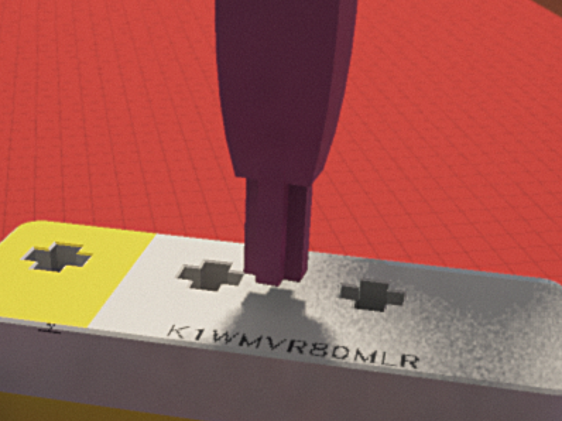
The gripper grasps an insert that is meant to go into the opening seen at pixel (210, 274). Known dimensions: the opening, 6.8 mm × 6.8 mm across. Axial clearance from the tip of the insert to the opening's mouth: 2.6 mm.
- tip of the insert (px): (275,273)
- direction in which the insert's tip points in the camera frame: [-0.04, 0.89, 0.46]
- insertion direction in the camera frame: [-0.04, 0.87, 0.49]
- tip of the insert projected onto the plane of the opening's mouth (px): (274,295)
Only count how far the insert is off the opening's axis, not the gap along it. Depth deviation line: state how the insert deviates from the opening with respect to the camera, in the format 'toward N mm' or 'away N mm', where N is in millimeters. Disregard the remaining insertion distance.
toward 4.4 mm
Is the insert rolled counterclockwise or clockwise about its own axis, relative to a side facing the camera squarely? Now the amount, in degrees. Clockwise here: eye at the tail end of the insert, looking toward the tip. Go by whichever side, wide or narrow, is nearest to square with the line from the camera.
clockwise, 15 deg
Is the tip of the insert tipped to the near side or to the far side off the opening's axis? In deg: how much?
near side, 2 deg
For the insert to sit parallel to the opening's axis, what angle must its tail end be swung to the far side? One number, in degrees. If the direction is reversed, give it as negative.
-2
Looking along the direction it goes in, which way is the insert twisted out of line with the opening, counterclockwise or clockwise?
It's twisted 5° clockwise out of line.
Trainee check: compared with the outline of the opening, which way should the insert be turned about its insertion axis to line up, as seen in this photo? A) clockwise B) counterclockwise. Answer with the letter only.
B
